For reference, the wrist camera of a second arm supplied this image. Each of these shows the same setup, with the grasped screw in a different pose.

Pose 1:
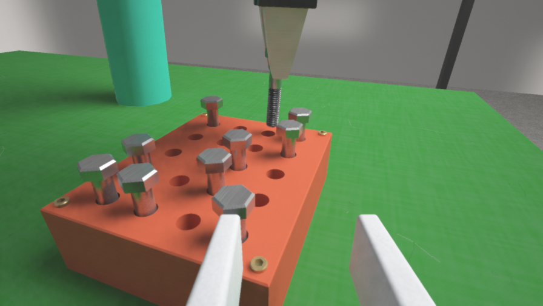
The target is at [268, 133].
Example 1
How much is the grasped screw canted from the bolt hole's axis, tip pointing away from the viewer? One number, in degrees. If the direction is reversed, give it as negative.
+4
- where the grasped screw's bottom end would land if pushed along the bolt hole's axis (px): [271, 132]
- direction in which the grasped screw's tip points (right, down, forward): [-0.07, 0.85, 0.53]

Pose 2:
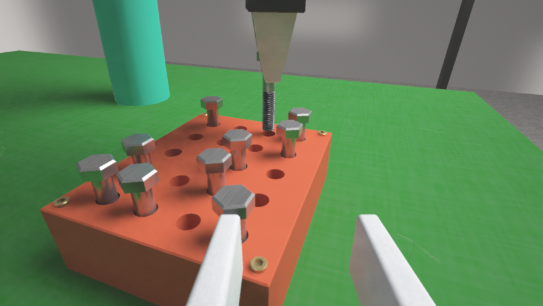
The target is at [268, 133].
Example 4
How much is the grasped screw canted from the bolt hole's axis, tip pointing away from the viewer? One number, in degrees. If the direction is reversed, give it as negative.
0
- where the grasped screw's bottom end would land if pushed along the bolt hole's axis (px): [268, 133]
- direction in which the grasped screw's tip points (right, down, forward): [-0.02, 0.88, 0.48]

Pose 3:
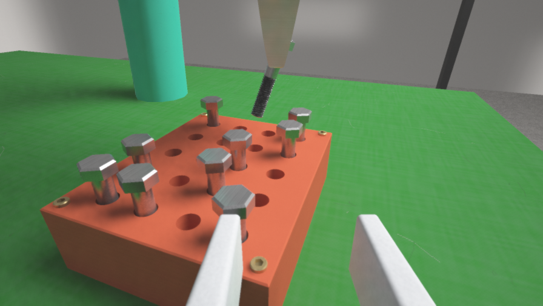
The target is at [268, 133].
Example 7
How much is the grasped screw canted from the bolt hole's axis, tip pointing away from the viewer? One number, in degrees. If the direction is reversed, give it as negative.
-3
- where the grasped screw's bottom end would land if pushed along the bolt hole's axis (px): [256, 133]
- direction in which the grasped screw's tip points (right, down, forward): [-0.34, 0.86, 0.39]

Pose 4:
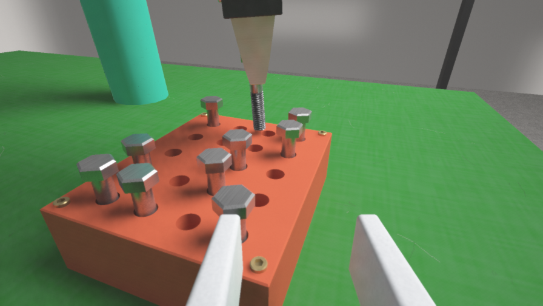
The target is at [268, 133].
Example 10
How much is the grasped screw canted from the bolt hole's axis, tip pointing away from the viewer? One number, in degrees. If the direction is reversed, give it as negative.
+4
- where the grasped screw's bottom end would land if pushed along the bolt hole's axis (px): [259, 133]
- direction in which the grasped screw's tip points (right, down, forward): [0.05, 0.84, 0.54]

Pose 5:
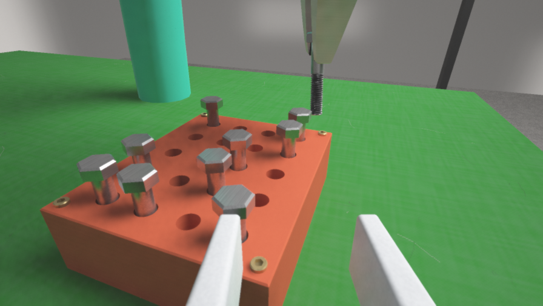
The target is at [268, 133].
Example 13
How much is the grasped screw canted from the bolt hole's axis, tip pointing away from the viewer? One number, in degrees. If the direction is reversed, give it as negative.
-8
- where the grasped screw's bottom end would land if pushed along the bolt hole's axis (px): [314, 132]
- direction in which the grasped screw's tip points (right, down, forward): [0.02, 0.94, 0.35]

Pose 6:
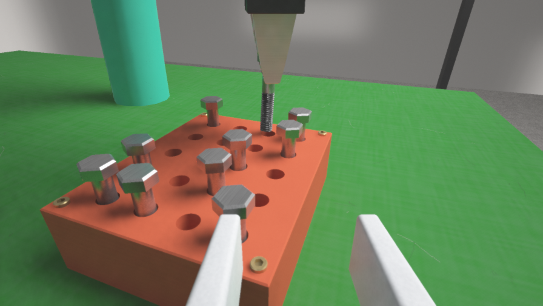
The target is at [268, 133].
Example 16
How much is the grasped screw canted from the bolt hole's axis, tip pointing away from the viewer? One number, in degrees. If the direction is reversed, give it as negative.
+1
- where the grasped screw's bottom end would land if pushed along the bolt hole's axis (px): [265, 133]
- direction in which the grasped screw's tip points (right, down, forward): [-0.06, 0.87, 0.49]
